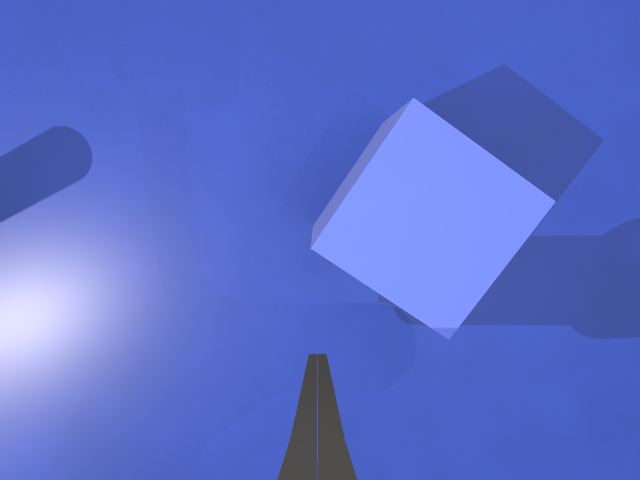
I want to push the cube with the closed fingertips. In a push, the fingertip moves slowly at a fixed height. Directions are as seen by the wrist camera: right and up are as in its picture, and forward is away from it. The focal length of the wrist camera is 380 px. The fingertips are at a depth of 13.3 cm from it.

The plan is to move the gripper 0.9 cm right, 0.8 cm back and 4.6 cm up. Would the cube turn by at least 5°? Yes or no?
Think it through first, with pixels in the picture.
The push goes from (317, 357) to (343, 225).
In the picture, it goes mostly up.
The center of mass is at (411, 216). Projected to the push's height, it's at (415, 218).
The push's line passes left of the center of mass.
Pushing up, left of the center of mass, turns it clockwise.
Answer: Yes
